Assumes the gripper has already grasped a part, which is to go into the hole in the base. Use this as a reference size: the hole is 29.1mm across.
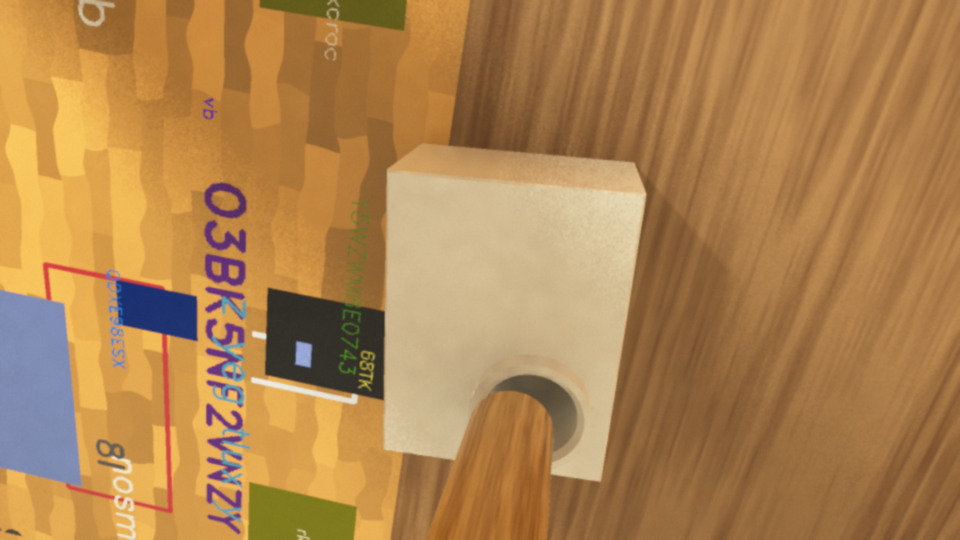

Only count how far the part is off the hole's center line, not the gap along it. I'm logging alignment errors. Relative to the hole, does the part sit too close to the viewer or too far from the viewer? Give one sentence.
It sits too close to the viewer.
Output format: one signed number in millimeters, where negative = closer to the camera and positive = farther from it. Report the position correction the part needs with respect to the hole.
2.8
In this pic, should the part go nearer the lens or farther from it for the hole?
Farther
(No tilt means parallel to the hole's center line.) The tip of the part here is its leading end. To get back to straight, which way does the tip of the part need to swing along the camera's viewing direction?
Toward the camera
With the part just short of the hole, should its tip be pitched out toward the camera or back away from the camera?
Out toward the camera
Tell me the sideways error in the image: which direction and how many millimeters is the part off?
Left, 4.9 mm
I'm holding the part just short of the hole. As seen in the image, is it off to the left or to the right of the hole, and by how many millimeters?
To the left, 4.9 mm
